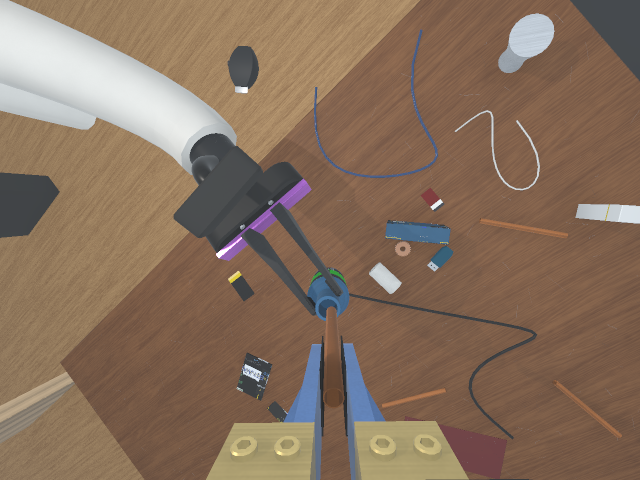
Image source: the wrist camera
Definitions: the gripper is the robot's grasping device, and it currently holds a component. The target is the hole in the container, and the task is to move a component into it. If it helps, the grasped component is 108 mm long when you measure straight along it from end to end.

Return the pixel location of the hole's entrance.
[328, 308]
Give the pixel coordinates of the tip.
[331, 311]
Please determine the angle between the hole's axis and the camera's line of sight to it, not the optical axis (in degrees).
15°
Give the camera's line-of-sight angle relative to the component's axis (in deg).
16°
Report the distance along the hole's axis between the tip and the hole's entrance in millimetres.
Can't tell exactly at this size: roughly 15 to 39 mm. A closer look would help.
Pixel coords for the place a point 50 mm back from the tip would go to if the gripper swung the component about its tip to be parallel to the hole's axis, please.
[332, 336]
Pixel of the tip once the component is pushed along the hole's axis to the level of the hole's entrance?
[331, 305]
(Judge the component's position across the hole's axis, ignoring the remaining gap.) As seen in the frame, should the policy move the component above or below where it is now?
Below
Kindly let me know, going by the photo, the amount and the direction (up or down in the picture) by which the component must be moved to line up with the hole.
Down, 3 mm
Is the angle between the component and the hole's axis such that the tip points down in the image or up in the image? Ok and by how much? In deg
0°
